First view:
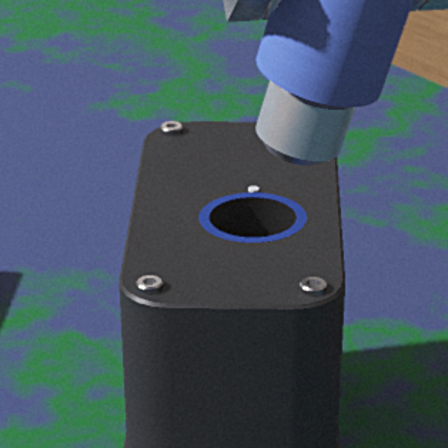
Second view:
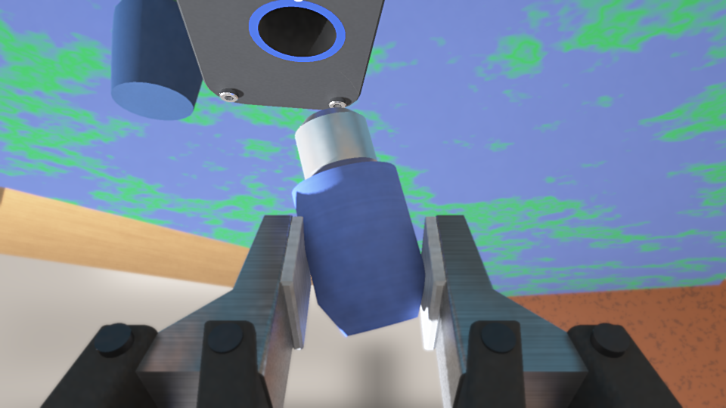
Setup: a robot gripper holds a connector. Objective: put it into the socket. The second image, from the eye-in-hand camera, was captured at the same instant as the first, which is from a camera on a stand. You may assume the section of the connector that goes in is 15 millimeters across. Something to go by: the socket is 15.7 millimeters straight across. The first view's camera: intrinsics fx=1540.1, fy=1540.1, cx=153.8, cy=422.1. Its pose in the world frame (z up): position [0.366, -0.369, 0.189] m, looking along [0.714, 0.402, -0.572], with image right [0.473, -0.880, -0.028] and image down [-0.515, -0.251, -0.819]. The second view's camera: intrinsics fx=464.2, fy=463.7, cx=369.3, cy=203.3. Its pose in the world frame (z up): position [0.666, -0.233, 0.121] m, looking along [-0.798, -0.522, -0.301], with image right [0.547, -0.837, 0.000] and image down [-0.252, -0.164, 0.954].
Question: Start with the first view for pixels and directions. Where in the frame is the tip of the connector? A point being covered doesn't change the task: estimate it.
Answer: (294, 150)

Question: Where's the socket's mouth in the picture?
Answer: (252, 217)

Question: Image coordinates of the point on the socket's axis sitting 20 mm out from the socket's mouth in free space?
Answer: (253, 113)

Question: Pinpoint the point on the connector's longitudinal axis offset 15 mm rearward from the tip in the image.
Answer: (320, 70)

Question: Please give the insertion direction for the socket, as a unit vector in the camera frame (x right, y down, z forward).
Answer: [0.03, 0.82, 0.57]

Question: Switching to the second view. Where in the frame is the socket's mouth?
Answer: (297, 33)

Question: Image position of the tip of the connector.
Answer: (328, 119)

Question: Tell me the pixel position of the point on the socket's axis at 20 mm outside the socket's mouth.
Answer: (292, 122)

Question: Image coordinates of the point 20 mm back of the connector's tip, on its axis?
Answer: (352, 211)

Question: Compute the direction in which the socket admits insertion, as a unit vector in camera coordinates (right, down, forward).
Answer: [0.00, -0.95, 0.30]

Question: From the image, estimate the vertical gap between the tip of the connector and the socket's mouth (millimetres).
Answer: 16 mm

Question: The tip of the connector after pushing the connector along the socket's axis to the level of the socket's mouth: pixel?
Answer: (330, 54)

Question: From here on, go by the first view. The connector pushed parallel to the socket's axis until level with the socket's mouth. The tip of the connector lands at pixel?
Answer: (292, 232)

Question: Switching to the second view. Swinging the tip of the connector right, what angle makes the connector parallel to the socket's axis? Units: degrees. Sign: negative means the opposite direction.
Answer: 15

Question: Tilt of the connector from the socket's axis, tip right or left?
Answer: left

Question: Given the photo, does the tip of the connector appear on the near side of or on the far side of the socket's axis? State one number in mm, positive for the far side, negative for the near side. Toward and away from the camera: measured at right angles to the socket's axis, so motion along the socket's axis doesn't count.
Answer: 6

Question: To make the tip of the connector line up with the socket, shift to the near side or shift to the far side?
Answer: near side

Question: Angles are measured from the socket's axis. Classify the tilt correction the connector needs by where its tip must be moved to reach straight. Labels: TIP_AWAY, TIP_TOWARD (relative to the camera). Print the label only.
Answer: TIP_AWAY
